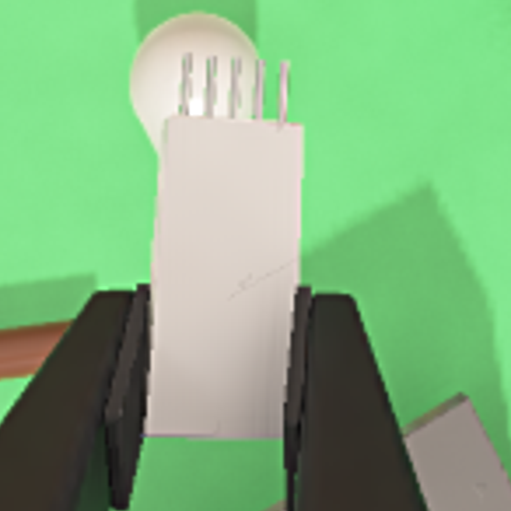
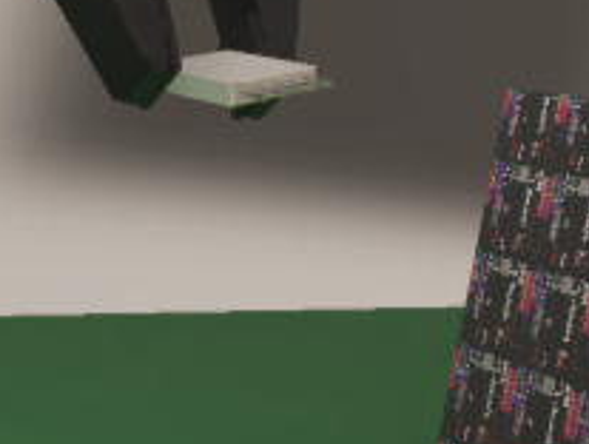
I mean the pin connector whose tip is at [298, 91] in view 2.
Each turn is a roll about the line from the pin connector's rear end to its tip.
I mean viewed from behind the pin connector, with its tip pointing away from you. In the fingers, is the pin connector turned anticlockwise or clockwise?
clockwise
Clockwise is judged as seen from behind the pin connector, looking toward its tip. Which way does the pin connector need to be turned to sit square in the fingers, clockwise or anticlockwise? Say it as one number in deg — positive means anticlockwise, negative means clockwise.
20
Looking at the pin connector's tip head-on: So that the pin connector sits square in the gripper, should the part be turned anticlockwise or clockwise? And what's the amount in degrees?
clockwise, 20 deg
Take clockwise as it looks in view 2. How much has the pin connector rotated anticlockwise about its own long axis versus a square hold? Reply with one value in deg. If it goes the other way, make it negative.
20
